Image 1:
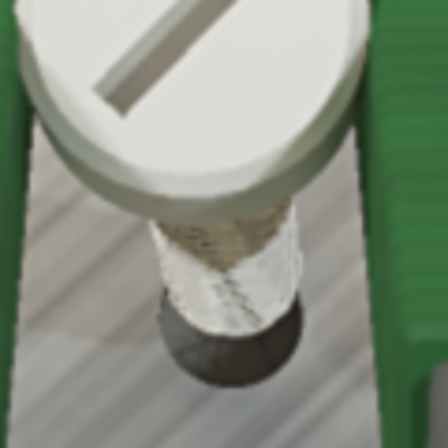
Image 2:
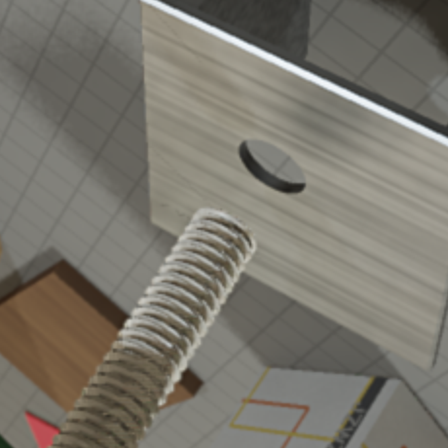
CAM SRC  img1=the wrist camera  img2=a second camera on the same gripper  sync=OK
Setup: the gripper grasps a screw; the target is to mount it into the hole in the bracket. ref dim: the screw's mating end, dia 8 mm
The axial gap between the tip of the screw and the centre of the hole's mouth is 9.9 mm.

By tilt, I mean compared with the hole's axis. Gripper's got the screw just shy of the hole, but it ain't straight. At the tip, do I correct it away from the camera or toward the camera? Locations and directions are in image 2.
Toward
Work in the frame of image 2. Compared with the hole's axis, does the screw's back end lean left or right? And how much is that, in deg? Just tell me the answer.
4° right
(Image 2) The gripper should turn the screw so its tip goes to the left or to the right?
So the tip goes to the right.
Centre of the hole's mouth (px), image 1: (231, 316)
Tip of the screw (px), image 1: (231, 270)
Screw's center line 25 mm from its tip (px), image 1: (215, 168)
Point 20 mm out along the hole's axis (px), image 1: (232, 220)
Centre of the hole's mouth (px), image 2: (271, 166)
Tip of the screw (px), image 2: (226, 229)
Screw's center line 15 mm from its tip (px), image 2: (162, 334)
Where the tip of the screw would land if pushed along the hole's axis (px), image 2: (271, 166)
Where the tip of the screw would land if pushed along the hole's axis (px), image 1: (231, 315)
